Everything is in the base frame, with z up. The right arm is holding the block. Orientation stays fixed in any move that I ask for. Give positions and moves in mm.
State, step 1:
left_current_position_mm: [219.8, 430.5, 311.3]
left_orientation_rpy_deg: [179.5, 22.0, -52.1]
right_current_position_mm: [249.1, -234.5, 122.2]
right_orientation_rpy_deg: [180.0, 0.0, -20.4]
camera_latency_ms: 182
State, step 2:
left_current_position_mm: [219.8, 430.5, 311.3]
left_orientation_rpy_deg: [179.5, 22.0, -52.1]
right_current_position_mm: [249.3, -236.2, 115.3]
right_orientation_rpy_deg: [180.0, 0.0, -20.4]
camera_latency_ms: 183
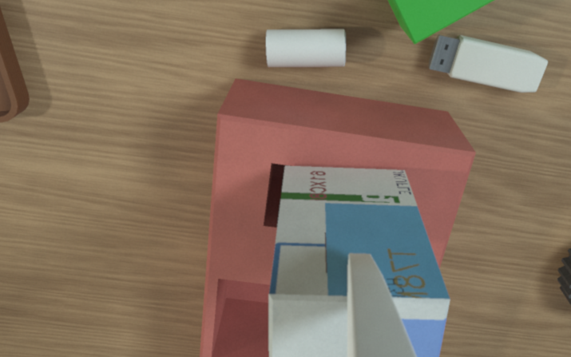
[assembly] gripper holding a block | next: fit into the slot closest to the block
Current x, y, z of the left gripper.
[219.8, 430.5, 311.3]

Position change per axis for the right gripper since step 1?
[0.2, -1.7, -6.9]

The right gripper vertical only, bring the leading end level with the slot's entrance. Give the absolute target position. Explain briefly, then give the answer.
Now at [249.3, -236.2, 115.3]
Move by [0.0, 0.0, -1.8]
x: 249.3 + 0.0 = 249.3
y: -236.2 + 0.0 = -236.2
z: 115.3 - 1.8 = 113.5
So: [249.3, -236.2, 113.5]
